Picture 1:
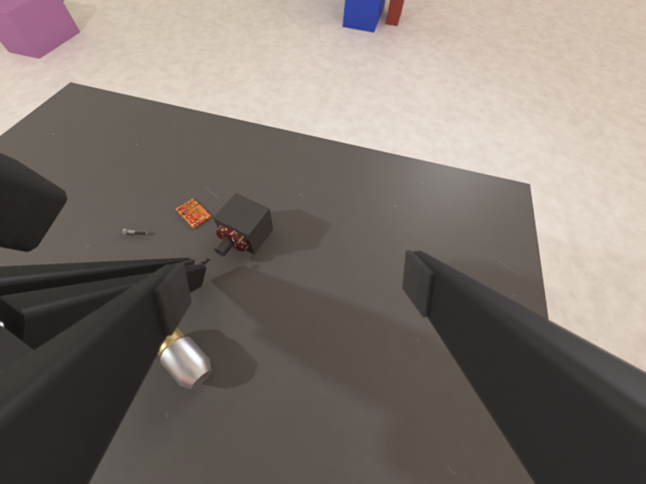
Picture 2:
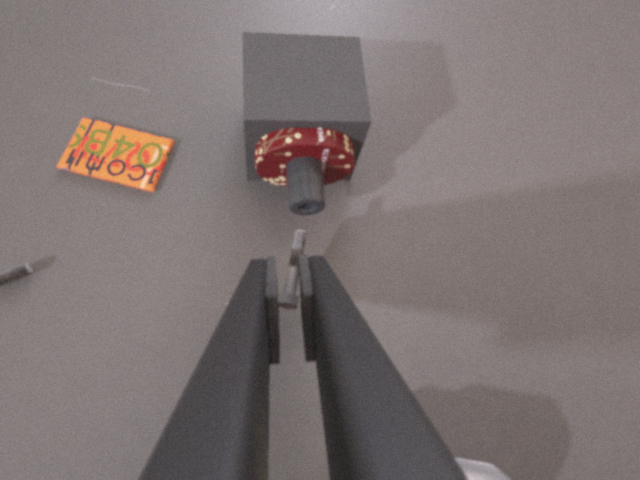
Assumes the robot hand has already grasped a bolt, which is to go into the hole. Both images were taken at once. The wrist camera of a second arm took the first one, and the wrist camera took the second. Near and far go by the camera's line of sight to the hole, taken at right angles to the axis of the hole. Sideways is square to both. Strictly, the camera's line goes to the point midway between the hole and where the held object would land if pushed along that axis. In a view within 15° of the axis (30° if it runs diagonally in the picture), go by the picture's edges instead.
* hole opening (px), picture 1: (219, 252)
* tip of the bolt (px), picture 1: (209, 258)
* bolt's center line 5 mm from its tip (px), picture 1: (203, 262)
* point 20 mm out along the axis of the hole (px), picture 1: (201, 274)
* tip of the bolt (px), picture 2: (301, 232)
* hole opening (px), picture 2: (307, 208)
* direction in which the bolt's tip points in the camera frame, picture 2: [0.16, -0.91, 0.39]
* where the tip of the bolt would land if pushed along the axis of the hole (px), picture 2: (299, 204)
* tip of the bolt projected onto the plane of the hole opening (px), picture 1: (216, 250)

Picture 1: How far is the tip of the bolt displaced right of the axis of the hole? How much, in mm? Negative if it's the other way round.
-2.7

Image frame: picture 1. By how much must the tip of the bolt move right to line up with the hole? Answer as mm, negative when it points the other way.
+2.7

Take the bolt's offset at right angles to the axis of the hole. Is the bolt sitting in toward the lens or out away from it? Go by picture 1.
in

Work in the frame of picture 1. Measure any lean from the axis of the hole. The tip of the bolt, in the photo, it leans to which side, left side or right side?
right

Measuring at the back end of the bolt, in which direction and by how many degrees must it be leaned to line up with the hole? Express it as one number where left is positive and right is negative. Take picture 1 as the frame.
-11°

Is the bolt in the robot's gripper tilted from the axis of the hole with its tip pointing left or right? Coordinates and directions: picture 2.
right

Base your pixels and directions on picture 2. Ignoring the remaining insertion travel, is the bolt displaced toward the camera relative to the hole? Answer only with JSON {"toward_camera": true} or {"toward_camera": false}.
{"toward_camera": true}

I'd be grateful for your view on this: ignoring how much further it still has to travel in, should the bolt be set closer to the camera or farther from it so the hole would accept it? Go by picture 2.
farther
